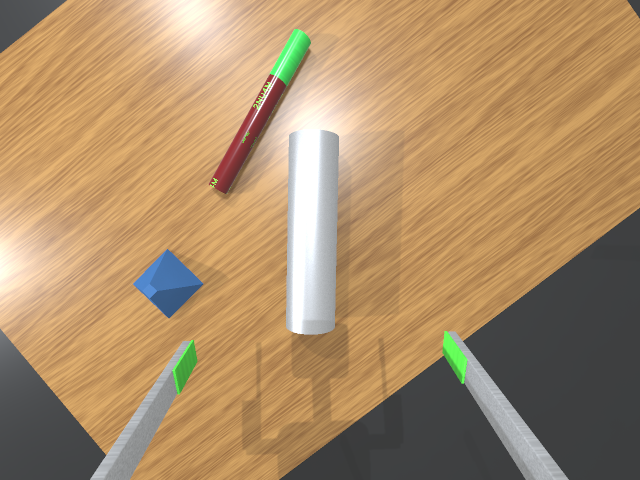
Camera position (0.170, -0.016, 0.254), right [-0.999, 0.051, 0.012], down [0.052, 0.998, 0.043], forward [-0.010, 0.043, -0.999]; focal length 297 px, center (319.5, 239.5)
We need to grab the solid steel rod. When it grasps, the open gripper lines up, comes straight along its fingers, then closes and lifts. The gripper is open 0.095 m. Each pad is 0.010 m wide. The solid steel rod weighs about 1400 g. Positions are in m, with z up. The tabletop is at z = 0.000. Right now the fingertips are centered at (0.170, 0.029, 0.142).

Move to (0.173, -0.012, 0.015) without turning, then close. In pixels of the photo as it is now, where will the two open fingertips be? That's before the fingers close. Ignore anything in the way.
(253, 233) and (371, 230)

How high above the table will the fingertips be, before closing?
0.015 m

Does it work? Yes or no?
Yes

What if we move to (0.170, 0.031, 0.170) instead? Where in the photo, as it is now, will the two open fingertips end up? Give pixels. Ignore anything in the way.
(157, 397) and (484, 384)

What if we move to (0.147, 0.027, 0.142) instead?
(257, 340) and (504, 331)

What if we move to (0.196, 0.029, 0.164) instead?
(83, 384) and (391, 373)

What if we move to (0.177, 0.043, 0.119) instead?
(203, 359) and (409, 351)

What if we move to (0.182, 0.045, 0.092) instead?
(214, 340) and (385, 334)

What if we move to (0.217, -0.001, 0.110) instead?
(121, 265) and (318, 259)

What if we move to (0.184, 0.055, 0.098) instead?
(206, 365) and (384, 358)
